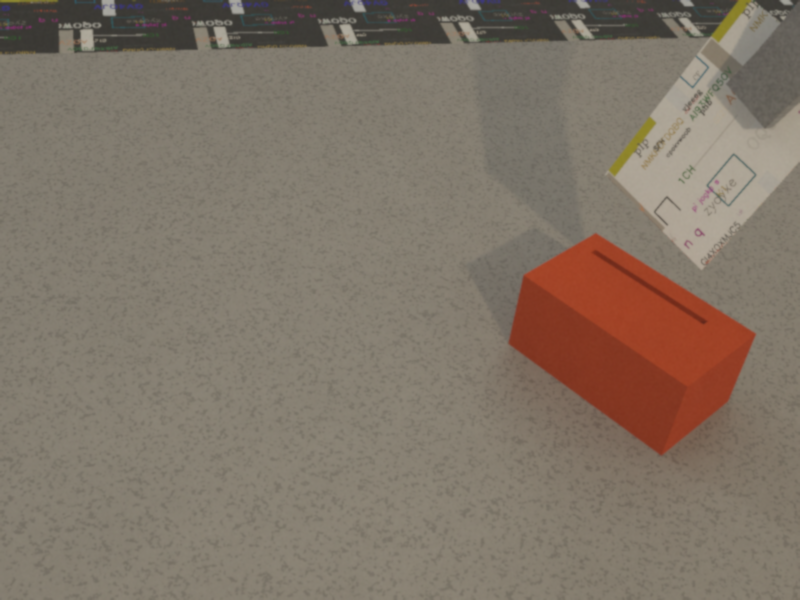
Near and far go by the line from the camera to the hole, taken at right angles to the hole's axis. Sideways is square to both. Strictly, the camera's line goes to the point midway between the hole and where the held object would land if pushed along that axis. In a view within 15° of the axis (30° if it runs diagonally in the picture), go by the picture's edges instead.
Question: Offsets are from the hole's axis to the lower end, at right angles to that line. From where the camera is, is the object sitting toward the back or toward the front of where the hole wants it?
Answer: back
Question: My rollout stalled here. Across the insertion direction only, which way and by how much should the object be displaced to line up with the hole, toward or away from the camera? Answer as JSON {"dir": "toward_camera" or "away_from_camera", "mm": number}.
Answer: {"dir": "toward_camera", "mm": 2.8}
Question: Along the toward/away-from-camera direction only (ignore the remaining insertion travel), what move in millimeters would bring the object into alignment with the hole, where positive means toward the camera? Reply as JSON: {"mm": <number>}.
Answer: {"mm": 2.8}
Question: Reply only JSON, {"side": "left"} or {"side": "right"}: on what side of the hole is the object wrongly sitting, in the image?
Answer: {"side": "left"}
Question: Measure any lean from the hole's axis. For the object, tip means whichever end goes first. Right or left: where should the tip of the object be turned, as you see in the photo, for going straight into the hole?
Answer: right
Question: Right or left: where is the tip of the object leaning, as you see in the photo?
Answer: left
